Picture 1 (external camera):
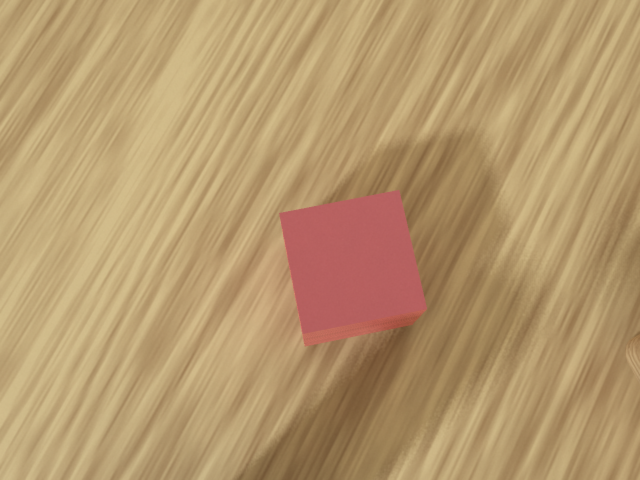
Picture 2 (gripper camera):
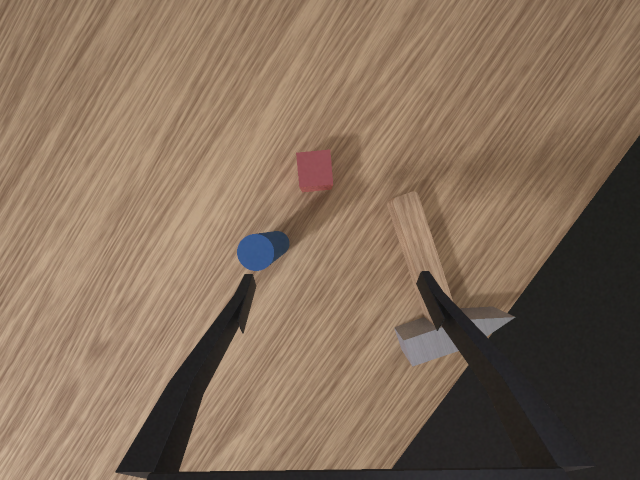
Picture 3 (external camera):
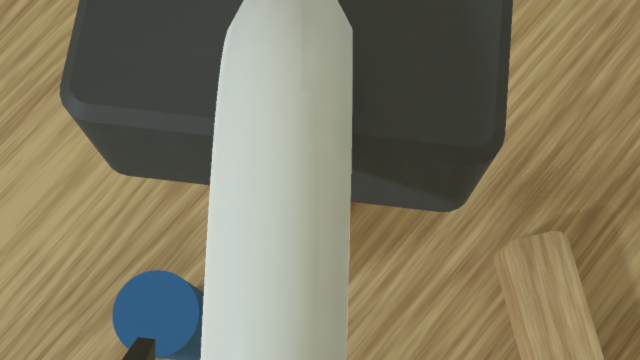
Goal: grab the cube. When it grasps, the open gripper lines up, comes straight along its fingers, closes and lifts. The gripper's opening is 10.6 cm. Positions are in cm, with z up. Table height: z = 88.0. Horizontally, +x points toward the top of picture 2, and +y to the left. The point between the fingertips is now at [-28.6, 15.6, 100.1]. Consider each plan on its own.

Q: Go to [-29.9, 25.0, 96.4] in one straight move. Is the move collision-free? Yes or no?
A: Yes

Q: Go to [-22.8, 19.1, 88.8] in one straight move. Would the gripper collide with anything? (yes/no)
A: yes

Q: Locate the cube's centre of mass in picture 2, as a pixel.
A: [315, 172]

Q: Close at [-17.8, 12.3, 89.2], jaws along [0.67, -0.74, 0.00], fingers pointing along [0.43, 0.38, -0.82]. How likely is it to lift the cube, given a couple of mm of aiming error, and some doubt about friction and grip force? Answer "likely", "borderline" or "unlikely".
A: unlikely

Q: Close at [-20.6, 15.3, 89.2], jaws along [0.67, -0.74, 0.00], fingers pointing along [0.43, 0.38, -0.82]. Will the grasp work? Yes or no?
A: No

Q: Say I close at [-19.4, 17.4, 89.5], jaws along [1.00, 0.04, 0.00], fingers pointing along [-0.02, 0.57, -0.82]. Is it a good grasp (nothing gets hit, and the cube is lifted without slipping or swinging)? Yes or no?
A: Yes

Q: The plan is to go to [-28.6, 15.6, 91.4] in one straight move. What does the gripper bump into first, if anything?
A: The cylinder

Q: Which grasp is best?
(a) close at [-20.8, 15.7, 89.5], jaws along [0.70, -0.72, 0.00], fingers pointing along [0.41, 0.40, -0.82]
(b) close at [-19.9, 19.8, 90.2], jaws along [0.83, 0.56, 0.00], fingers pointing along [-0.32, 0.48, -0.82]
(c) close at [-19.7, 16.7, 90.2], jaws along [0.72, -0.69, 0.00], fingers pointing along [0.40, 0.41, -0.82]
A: (c)

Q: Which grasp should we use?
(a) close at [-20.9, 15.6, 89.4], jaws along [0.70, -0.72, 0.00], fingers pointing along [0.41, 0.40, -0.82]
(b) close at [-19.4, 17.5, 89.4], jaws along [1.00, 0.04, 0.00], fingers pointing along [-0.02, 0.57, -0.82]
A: (b)

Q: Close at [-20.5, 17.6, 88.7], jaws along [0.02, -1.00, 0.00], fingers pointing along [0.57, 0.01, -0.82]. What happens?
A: A finger hits the cylinder on the way in.
